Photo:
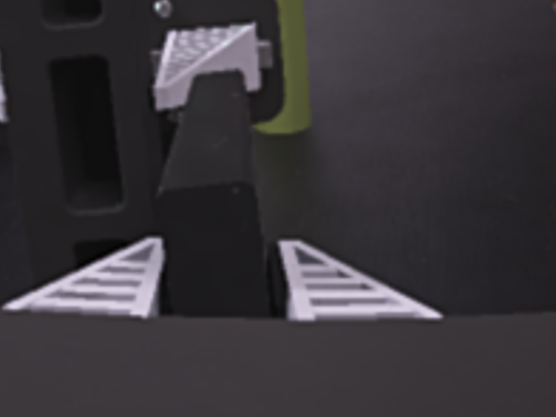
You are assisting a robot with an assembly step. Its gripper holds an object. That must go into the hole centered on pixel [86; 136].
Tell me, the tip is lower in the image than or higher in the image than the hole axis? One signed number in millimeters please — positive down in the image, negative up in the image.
1.6
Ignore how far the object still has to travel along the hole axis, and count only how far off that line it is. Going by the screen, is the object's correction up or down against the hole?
The correction is up on the screen.
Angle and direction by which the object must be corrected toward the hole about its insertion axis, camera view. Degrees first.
2° clockwise
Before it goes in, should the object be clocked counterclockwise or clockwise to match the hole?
clockwise
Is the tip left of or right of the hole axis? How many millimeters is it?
Right, 33.6 mm
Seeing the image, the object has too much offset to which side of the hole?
The right
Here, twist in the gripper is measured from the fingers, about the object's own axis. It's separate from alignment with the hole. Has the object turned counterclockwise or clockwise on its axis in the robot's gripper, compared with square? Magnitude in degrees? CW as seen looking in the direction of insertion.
Counterclockwise, 8°
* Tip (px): x=226, y=144
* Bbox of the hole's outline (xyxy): [47, 56, 124, 212]
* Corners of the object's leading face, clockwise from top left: x=190, y=74, x=244, y=67, x=260, y=212, x=209, y=217
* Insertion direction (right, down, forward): [0.02, -0.17, 0.98]
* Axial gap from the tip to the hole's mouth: 0.1 mm
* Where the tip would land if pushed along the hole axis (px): x=226, y=144
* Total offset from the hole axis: 33.7 mm
